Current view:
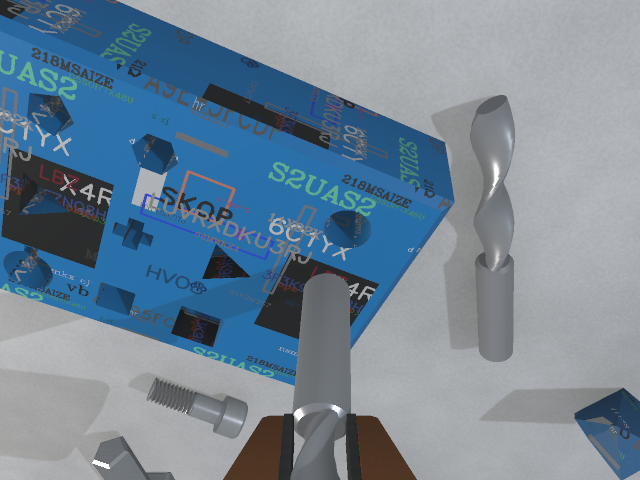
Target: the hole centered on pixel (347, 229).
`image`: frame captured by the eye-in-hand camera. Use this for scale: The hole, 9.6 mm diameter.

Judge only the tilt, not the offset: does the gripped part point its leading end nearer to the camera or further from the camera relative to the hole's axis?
further

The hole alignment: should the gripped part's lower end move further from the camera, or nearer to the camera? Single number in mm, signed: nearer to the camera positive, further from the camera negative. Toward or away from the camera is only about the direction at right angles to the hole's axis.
+10.2

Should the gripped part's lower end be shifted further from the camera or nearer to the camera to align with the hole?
nearer

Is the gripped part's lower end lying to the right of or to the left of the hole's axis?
left

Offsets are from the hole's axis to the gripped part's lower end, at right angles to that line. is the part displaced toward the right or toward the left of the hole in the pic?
toward the left

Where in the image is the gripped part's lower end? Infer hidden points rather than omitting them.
(326,289)

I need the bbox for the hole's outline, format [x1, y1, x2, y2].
[323, 210, 371, 248]

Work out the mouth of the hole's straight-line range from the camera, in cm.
11.9 cm

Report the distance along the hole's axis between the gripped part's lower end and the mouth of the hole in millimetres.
7.0 mm

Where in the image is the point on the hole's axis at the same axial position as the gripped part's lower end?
(345,251)
